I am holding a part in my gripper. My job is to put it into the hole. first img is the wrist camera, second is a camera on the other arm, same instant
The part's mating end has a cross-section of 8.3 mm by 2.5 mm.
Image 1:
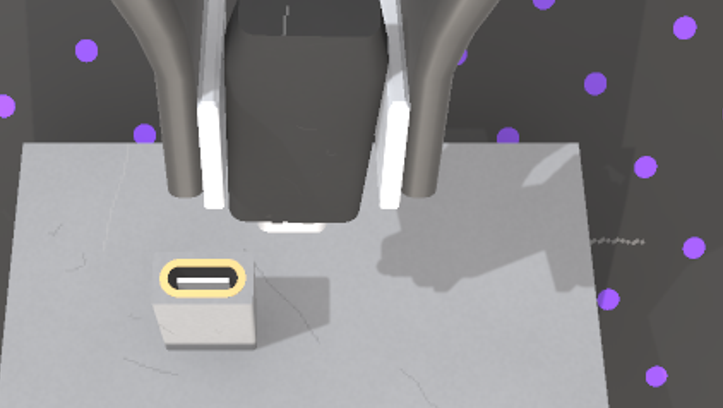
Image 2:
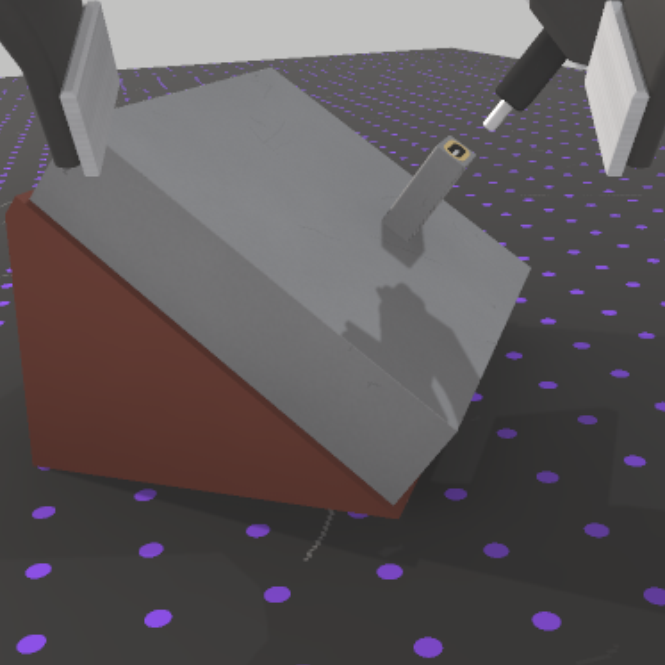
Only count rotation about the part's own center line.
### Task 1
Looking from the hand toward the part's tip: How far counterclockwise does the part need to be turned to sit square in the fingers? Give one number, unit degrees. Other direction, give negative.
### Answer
0
